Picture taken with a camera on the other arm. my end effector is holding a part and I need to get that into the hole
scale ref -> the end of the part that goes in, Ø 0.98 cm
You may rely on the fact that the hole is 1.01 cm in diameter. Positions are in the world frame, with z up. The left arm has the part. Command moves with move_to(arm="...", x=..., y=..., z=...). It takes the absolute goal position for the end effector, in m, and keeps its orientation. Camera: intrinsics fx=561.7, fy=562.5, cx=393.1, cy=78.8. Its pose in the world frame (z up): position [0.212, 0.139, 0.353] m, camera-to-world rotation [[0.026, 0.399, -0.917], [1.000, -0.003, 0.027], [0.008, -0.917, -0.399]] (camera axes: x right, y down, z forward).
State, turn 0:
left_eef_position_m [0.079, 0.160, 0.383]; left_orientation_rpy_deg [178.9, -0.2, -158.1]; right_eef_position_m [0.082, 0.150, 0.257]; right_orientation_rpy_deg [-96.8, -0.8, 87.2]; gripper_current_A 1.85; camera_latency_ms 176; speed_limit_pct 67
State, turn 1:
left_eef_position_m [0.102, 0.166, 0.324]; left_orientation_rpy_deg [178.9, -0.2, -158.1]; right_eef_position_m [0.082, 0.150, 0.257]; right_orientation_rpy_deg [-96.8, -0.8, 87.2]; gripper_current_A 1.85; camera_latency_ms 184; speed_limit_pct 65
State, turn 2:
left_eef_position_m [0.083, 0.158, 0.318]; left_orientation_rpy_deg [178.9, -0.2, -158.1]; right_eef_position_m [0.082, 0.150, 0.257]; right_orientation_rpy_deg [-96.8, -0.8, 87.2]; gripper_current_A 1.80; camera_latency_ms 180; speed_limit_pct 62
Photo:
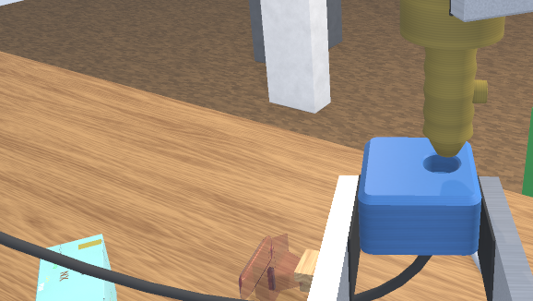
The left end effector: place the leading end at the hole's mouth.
move_to(arm="left", x=0.080, y=0.157, z=0.313)
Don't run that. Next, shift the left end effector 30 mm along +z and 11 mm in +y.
move_to(arm="left", x=0.083, y=0.169, z=0.348)
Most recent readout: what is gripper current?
1.80 A
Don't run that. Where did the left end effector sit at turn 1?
[0.102, 0.166, 0.324]
